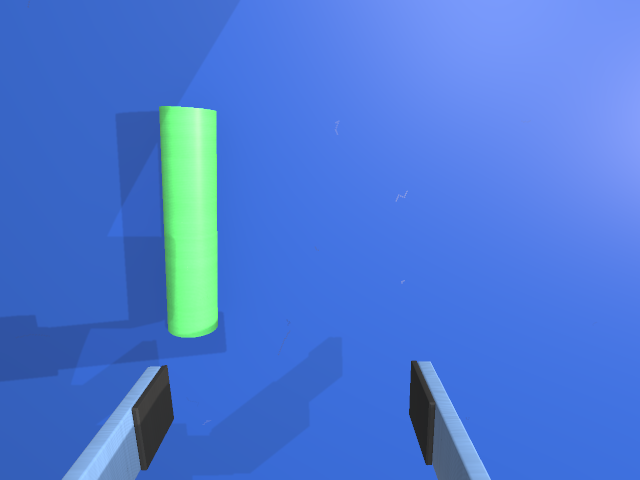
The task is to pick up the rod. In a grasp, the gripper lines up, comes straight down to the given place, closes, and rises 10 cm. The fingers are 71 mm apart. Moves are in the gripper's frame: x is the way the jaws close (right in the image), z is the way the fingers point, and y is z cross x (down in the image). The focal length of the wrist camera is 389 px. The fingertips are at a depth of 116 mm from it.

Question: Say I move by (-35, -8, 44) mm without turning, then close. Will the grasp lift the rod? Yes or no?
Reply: Yes

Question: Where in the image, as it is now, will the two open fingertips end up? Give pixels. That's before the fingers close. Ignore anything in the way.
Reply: (121, 309) and (297, 305)

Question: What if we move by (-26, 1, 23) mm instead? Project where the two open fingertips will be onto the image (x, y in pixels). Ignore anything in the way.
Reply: (121, 357) and (321, 353)
